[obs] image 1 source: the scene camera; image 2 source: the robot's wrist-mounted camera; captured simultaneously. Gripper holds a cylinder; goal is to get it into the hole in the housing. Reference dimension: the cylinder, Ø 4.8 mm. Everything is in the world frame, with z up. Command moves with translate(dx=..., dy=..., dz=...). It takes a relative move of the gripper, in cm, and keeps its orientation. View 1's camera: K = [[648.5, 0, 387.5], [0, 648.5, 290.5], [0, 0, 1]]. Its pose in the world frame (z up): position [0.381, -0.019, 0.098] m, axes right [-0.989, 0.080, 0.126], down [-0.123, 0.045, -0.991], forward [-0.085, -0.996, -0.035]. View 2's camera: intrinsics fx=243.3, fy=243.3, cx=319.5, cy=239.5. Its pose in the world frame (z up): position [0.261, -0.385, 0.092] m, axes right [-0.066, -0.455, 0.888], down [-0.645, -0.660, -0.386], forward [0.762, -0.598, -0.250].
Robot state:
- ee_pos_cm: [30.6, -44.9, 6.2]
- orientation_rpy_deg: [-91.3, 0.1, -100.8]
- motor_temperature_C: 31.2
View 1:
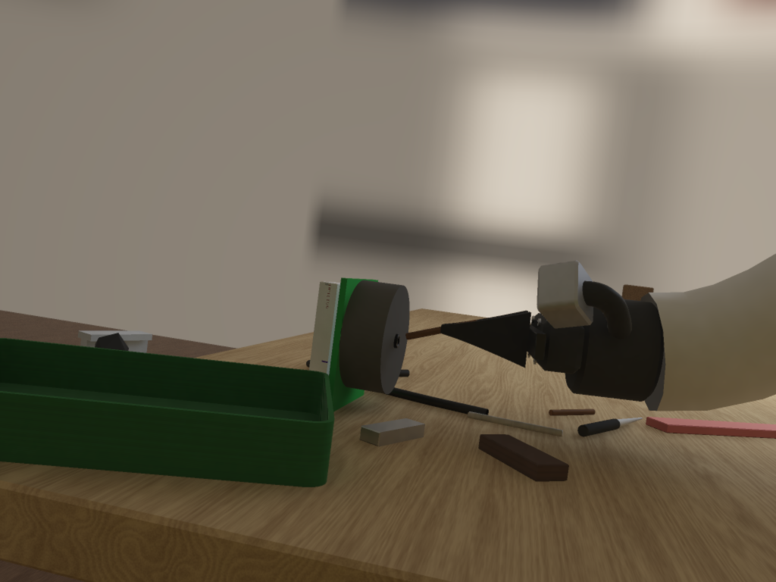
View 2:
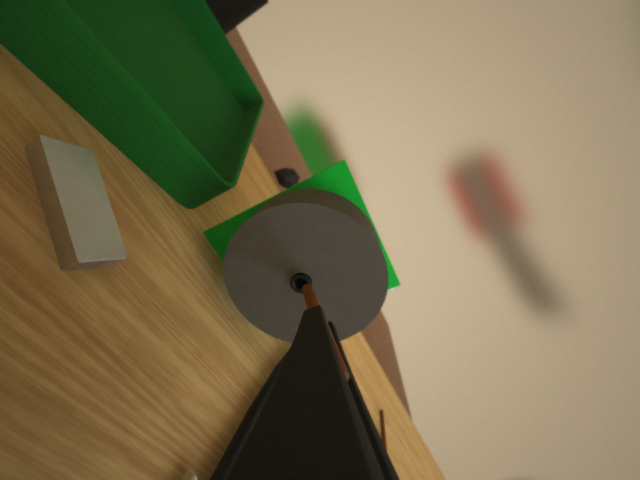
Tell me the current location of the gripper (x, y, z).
[30.6, -44.9, 6.2]
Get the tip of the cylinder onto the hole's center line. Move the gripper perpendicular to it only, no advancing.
translate(dx=0.0, dy=0.0, dz=-0.4)
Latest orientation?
[-91.3, 0.1, -100.8]
